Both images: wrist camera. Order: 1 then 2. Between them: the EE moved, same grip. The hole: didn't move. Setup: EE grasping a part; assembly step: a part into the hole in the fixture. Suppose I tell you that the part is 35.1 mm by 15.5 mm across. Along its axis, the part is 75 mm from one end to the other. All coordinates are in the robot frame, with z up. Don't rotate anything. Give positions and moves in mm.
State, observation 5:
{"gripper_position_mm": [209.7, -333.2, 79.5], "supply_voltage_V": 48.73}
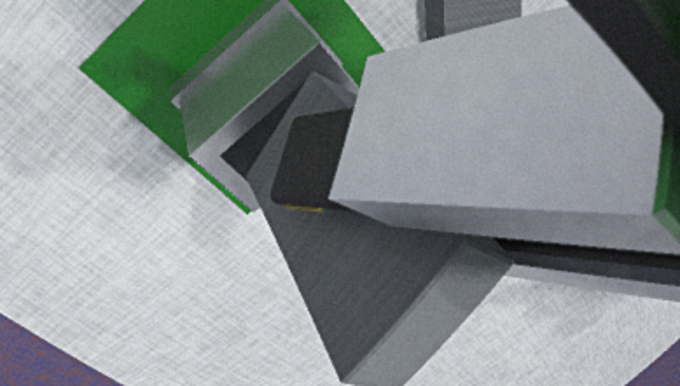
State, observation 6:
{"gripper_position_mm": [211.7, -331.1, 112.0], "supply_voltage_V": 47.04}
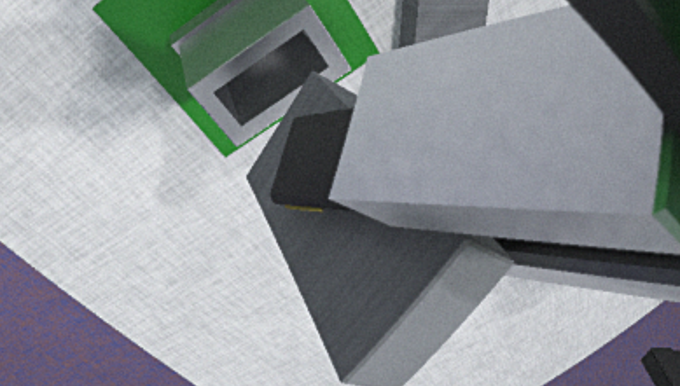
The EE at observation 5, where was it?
[209.7, -333.2, 79.5]
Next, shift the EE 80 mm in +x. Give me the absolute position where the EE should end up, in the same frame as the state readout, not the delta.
[291.7, -331.1, 112.0]
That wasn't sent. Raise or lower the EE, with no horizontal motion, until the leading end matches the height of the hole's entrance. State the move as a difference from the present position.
[0.0, 0.0, -36.0]
